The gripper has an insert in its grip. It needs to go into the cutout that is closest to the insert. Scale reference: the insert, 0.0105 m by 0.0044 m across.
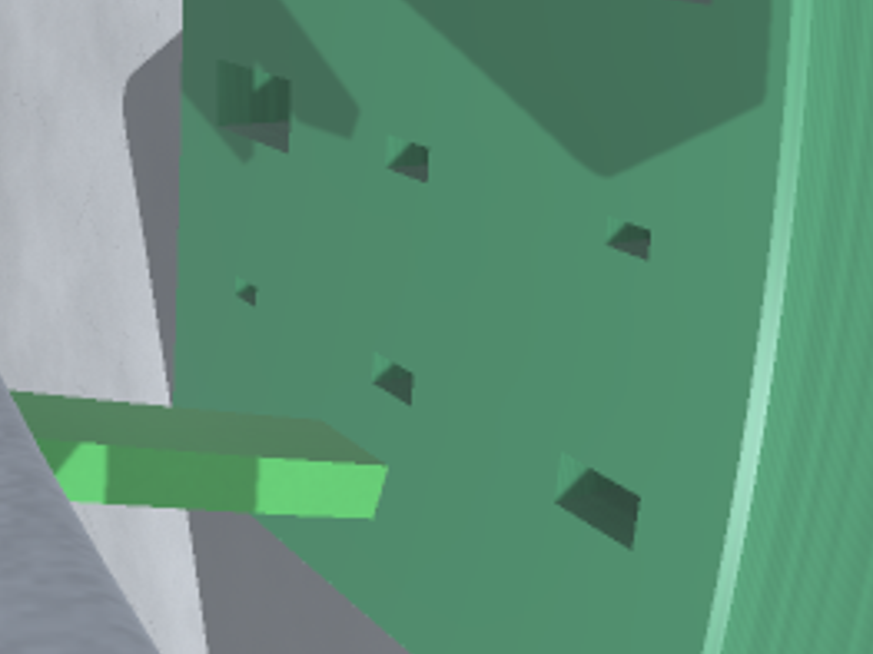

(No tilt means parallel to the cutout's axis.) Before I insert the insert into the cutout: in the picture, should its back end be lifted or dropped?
Dropped
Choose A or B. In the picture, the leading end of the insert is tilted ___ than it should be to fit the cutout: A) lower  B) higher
A
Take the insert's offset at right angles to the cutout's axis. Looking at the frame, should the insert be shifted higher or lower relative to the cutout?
Lower
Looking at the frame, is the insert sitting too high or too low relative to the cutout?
Too high
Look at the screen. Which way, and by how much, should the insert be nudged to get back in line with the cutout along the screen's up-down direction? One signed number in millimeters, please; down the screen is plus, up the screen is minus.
+7.0 mm
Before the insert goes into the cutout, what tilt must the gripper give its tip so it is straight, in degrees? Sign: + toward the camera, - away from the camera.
+6°
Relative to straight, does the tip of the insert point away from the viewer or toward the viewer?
away
